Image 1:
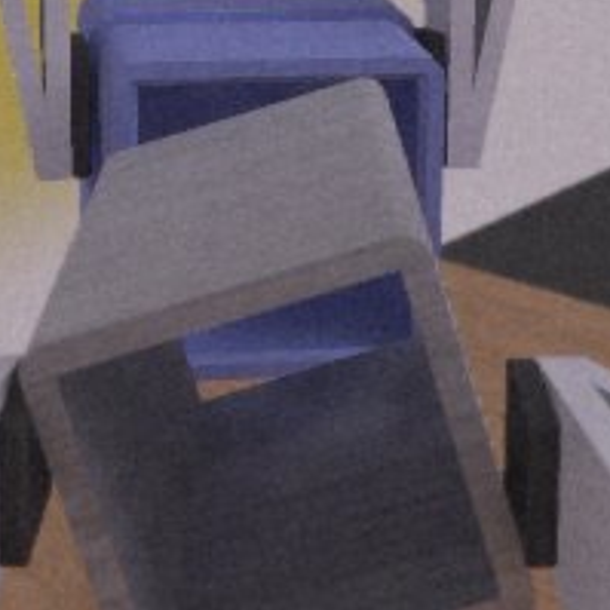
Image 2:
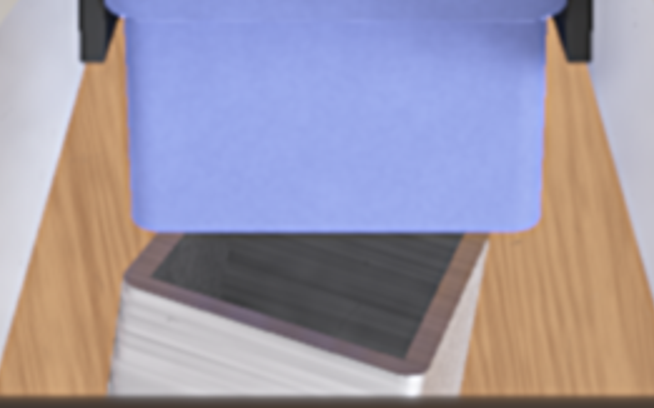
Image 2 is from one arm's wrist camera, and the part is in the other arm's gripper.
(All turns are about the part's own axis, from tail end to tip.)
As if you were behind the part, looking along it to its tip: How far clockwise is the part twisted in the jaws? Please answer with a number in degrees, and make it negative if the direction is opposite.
-18

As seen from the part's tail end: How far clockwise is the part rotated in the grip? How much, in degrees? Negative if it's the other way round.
-18
